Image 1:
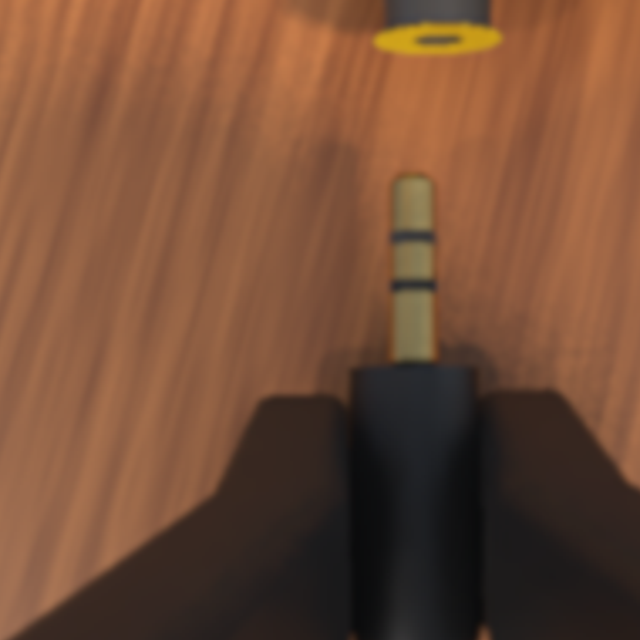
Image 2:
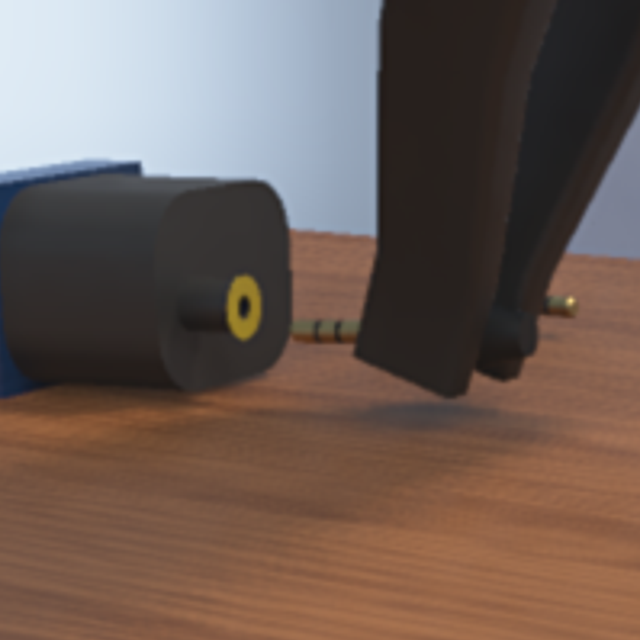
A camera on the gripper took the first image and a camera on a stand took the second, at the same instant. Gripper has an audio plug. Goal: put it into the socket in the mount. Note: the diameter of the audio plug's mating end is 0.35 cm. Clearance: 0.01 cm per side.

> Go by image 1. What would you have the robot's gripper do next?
Move the audio plug 2.2 mm right and 2.7 mm closer to the camera. Then push it straight in.
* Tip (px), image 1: x=412, y=175
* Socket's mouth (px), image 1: x=438, y=39
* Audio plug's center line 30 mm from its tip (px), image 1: x=416, y=598
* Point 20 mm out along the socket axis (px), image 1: x=445, y=316
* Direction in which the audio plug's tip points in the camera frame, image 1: [-0.01, -0.98, 0.19]
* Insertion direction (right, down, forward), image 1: [-0.02, -0.99, 0.16]
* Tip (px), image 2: x=294, y=331
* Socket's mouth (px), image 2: x=244, y=307
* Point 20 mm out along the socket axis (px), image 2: x=363, y=313
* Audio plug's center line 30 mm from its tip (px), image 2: x=475, y=334
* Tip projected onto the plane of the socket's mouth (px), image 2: x=237, y=328
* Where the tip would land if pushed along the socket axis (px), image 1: x=409, y=48
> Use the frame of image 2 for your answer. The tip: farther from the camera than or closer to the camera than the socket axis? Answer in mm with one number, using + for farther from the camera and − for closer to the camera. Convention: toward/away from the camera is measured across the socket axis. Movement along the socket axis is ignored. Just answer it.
-1.6
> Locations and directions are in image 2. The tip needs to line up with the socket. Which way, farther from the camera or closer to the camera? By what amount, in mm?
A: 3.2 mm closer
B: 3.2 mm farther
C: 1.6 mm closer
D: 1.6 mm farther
D
